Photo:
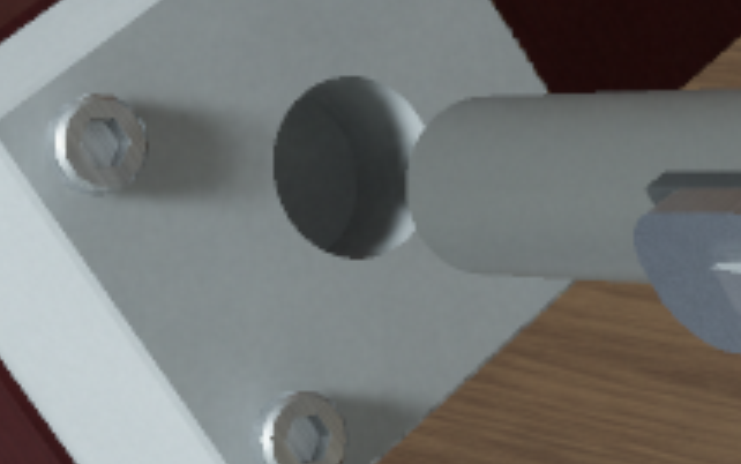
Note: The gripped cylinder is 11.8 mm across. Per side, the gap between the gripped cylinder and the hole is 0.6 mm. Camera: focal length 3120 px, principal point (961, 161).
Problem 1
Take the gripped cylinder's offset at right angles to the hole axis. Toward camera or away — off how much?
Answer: 0.6 mm toward the camera.
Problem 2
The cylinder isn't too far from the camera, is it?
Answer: No, it isn't.
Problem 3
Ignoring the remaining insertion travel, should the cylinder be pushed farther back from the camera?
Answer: Yes.
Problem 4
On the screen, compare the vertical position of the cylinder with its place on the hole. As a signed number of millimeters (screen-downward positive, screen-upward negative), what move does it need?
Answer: -2.5 mm
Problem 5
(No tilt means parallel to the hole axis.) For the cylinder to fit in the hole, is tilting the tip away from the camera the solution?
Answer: No
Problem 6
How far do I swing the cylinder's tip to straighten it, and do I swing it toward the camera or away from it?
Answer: 3°, toward the camera
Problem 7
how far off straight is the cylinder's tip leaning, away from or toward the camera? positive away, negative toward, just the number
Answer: +3°
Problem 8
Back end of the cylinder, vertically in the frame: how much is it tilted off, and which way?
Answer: 4°, down
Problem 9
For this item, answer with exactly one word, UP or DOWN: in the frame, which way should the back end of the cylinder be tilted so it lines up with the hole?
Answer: UP
